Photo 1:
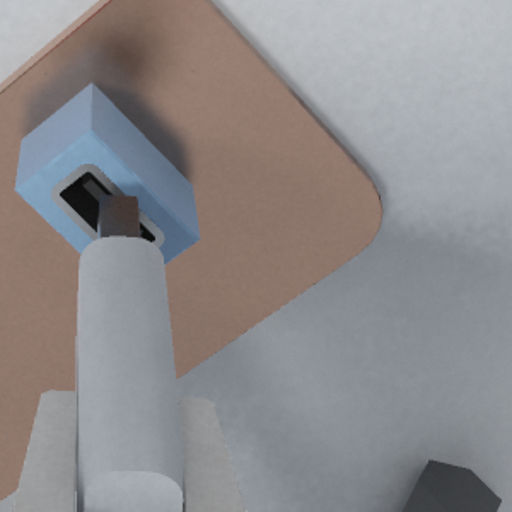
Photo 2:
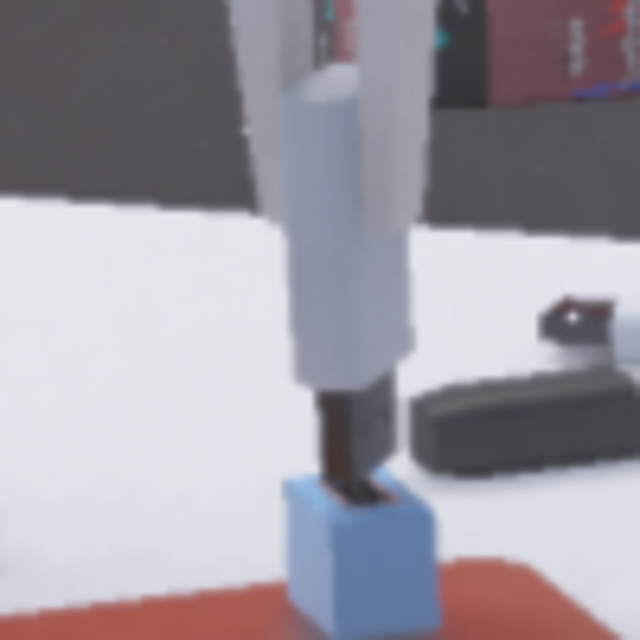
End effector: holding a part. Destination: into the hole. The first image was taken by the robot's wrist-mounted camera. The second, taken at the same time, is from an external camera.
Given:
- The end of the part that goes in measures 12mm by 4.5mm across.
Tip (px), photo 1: (116, 236)
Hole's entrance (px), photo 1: (107, 216)
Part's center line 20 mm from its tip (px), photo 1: (121, 347)
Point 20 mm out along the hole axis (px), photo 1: (108, 310)
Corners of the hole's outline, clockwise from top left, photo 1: (57, 194), (88, 169), (157, 238), (126, 261)
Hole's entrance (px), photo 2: (358, 491)
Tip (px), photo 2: (360, 468)
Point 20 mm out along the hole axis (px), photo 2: (351, 319)
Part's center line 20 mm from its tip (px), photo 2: (350, 299)
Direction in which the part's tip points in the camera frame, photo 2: [0.04, 0.96, 0.29]
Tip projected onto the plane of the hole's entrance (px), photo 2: (361, 494)
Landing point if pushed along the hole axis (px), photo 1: (115, 223)

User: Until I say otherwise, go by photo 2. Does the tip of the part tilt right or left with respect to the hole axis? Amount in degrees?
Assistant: 1.1° right

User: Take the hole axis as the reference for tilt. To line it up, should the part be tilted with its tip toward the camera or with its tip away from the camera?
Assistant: Tilt it 4.8° with its tip toward the camera.

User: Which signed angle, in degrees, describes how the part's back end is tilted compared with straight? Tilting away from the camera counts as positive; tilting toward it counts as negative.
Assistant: -4.8°

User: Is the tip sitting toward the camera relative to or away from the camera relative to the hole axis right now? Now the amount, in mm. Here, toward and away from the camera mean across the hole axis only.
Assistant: 1 mm toward

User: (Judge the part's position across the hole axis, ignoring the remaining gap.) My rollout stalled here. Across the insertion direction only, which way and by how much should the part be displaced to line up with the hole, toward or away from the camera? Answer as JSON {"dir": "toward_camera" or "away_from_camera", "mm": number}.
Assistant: {"dir": "away_from_camera", "mm": 1}

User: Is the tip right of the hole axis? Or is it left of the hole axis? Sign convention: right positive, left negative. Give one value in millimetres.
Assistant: 0

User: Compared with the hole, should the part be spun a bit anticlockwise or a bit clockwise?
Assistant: anticlockwise

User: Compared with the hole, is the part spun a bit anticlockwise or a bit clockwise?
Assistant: clockwise
